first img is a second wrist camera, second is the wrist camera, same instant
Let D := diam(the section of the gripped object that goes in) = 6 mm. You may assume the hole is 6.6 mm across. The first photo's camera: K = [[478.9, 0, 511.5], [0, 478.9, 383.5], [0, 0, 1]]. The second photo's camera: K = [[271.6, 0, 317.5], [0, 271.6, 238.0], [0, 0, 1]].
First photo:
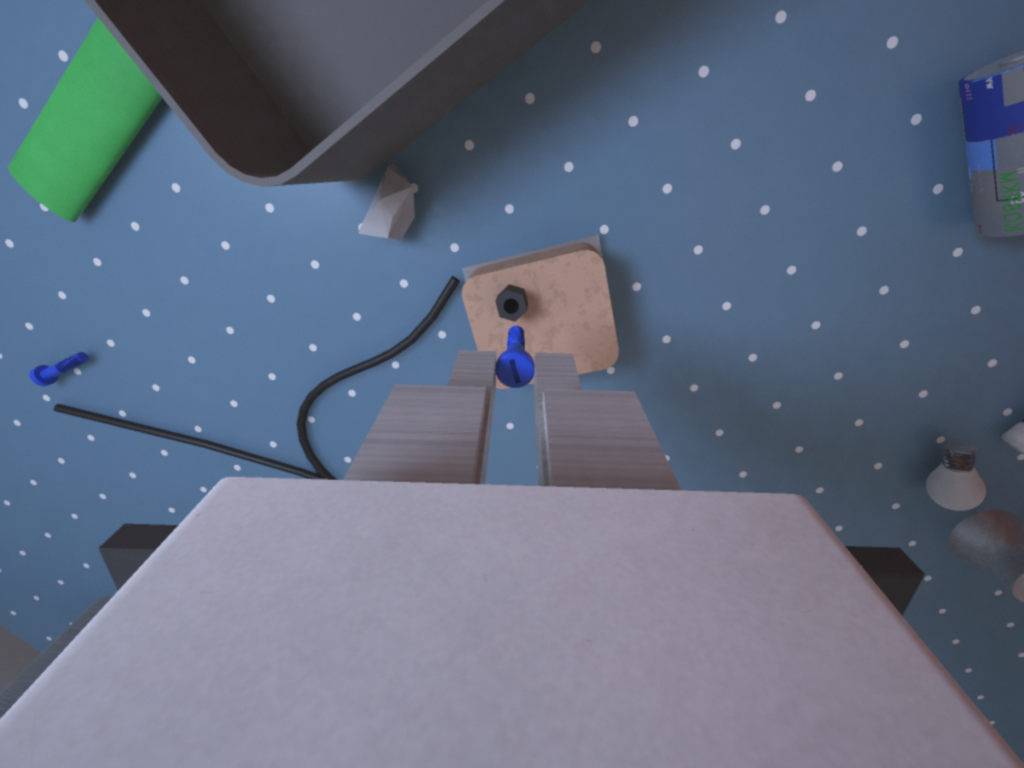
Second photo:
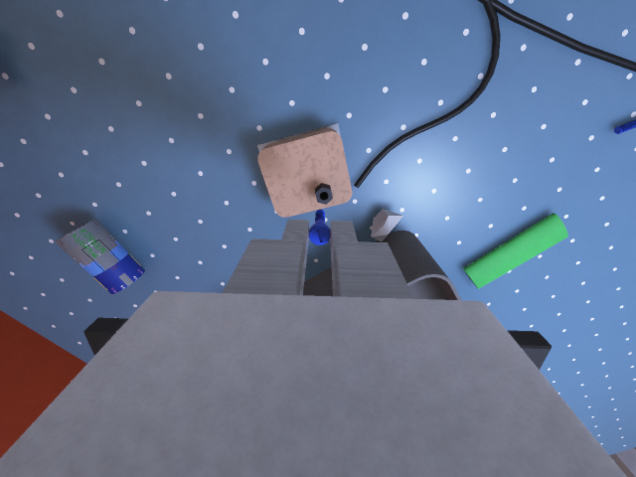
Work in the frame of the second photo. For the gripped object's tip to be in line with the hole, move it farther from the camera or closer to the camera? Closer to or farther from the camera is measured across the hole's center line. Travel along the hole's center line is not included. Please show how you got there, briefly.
The second photo: tip at (320, 213), hole at (324, 196)
The first photo: tip at (516, 333), hole at (511, 306)
Let g be the gap along the axis, d the offset away from the second photo's camera, and s the offset to the right in the second photo
s ≈ -4.1 mm
In the second photo it looks 10.2 mm out along the axis: 0.32 g + 0.95 d + 0.03 s = 10.2
In the first photo it looks 8.6 mm out along the axis: 0.27 g - 0.89 d + 0.36 s = 8.6
Solving: g = 34.7 mm, d = -0.8 mm
=> Farther

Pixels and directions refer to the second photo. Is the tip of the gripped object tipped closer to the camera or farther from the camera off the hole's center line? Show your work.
If it were straight, the gripped object would be seen about 22° from end-on
It's seen about 21° from end-on
Its rear end leans 22 - 21 = 1° closer to the camera, so its tip points farther from the camera
=> Farther

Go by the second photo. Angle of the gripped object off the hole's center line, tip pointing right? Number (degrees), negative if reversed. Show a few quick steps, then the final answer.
Tip at (320, 213)
30 mm back along its center line: (319, 233)
If it were straight, that would be at (322, 234)
The difference has a component of 2.6 px left
At about 1.9 px/mm, that's 2.6 / 1.9 = 1.4 mm
Its rear end leans asin(1.4 / 30) = 3° that way, so its tip points right
=> 3
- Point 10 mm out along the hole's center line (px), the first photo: (509, 312)
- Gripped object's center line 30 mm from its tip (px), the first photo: (515, 367)
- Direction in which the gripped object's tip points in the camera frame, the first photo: [0.02, -0.43, 0.90]
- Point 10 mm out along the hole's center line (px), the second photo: (324, 200)
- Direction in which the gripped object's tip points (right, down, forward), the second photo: [0.02, -0.43, 0.90]
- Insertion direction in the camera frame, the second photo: [-0.03, -0.46, 0.89]
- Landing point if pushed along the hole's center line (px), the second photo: (318, 195)
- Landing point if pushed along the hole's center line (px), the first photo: (521, 307)
